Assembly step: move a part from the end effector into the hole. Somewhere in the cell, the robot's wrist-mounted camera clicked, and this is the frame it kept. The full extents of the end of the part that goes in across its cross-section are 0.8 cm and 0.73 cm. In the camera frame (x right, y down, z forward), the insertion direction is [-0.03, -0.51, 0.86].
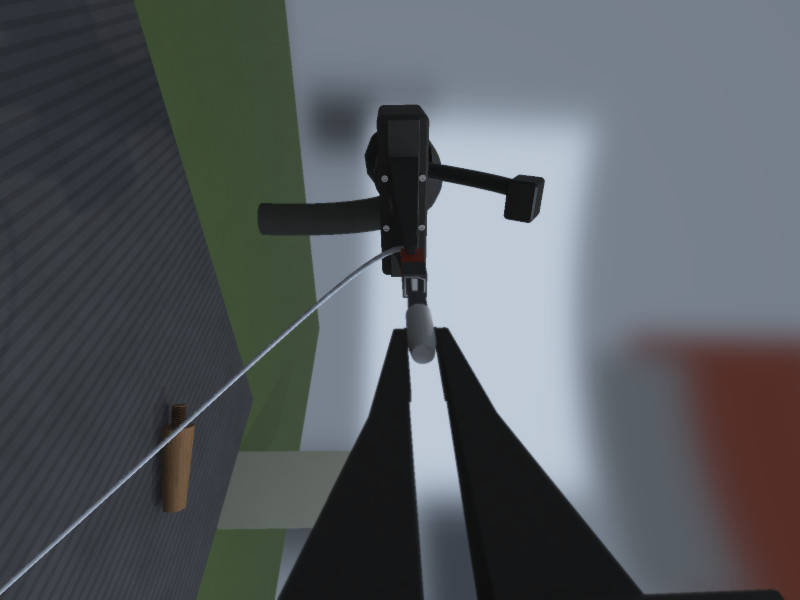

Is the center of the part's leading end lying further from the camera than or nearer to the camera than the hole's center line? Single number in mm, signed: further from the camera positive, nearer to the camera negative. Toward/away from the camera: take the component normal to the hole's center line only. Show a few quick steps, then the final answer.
Tip at (416, 298), hole at (414, 286)
Gap along the axis ≈ 8.1 mm
Pushed straight in, it lands at (415, 289)
Its miss has a component of 2.8 px further from the camera
Scale that way ≈ 2.03 px/mm
Offset = 2.8 / 2.03 = 1.4 mm
So: 1.4
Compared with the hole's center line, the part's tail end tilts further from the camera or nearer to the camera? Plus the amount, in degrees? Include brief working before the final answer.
If it were straight, the part would be seen about 31° from end-on
It's seen about 31° from end-on
Its tail end leans 31 - 31 = 0°
So: 0°
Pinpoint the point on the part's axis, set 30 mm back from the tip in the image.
(421, 341)
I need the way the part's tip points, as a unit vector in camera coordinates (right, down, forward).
[-0.03, -0.51, 0.86]
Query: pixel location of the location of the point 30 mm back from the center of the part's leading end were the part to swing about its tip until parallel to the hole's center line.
(421, 341)
